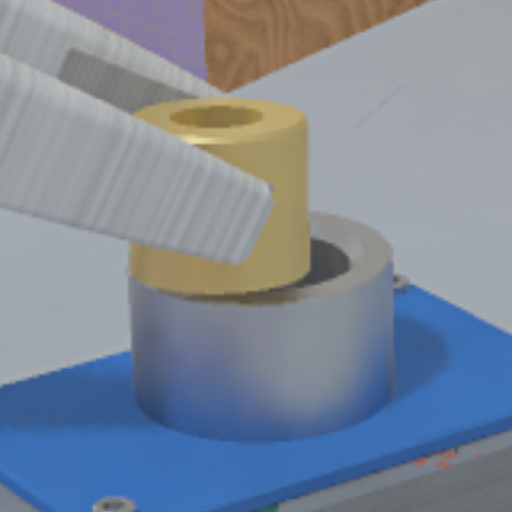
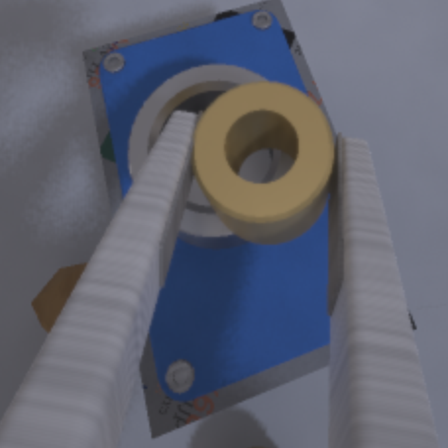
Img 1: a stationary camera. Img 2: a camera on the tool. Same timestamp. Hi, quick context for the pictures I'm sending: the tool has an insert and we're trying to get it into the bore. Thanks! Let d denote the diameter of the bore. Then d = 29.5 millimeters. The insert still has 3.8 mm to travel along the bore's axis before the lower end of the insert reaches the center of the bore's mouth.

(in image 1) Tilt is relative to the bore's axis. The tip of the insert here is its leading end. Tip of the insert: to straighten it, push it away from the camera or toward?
Away

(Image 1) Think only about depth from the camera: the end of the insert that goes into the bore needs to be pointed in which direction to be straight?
Away from the camera

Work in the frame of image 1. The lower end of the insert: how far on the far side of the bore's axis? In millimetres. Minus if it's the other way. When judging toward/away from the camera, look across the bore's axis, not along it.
-15

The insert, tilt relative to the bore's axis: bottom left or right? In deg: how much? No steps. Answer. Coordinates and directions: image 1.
1.1° left
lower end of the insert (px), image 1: [220, 267]
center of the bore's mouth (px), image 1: [259, 253]
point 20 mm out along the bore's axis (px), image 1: [255, 137]
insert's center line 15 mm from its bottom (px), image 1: [218, 175]
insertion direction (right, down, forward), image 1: [0.02, 0.92, 0.40]
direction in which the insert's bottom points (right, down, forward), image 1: [0.01, 0.95, 0.31]
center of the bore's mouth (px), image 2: [215, 142]
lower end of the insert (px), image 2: [269, 179]
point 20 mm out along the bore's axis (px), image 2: [209, 115]
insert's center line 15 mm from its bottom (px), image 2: [264, 159]
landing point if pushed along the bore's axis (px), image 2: [268, 183]
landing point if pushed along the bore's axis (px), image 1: [221, 290]
